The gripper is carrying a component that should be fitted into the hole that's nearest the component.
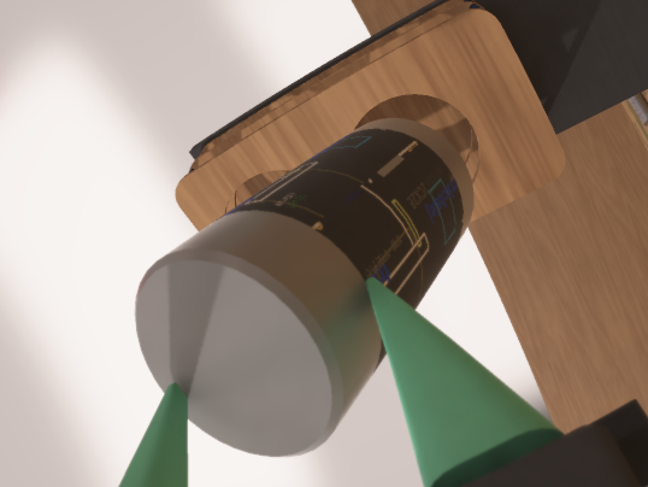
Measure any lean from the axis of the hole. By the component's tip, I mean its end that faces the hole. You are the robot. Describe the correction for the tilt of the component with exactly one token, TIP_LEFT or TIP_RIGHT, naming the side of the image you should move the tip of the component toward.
TIP_LEFT
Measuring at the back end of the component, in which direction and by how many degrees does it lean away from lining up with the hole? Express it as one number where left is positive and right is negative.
+21°
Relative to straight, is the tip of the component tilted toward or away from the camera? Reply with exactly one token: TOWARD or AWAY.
AWAY
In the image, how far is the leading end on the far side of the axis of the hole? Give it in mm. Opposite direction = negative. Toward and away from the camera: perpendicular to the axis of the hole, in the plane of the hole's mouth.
-7.8
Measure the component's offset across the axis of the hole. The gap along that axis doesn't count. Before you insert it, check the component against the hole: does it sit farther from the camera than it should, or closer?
Closer
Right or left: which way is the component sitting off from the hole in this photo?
left
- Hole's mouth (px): x=414, y=158
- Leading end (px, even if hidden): x=401, y=190
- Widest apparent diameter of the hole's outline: 133 px
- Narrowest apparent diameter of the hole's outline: 123 px
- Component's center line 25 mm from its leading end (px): x=379, y=212
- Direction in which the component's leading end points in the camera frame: [0.45, -0.45, 0.77]
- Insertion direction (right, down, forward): [0.09, -0.53, 0.84]
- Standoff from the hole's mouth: 55.3 mm
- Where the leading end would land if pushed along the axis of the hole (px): x=397, y=145
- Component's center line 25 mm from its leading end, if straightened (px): x=403, y=217
